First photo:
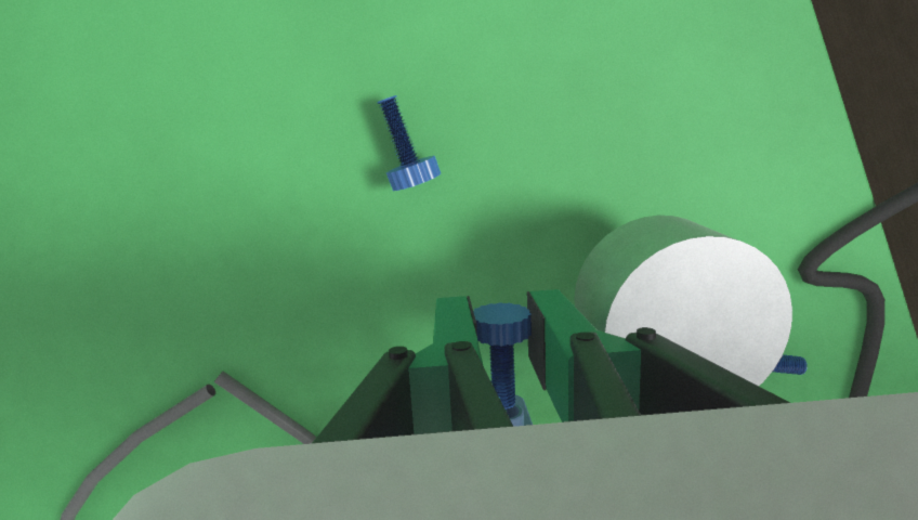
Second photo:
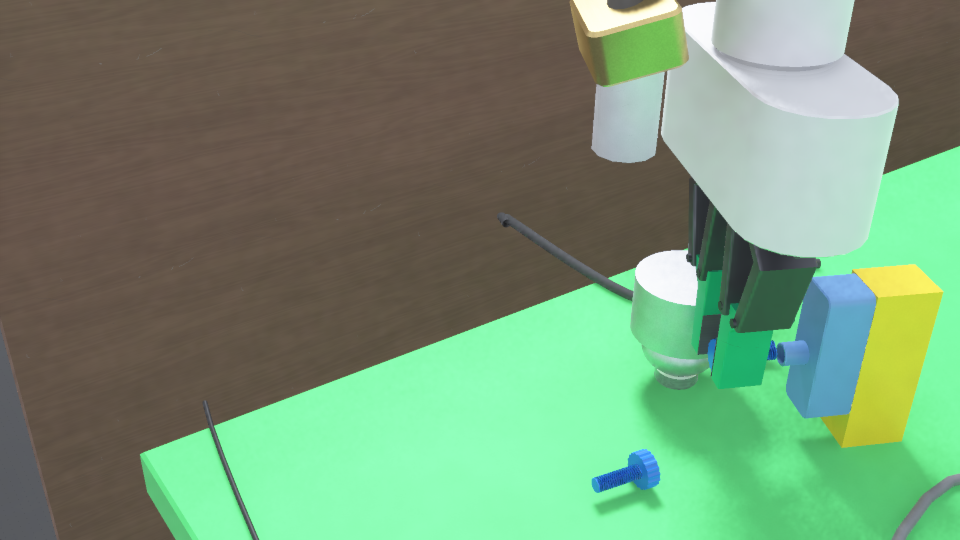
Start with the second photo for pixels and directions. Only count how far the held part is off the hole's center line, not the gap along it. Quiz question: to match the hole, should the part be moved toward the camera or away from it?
Away from it

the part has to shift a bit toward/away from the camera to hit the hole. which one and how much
away, 2.0 mm

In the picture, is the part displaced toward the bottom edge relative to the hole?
No

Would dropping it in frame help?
Yes
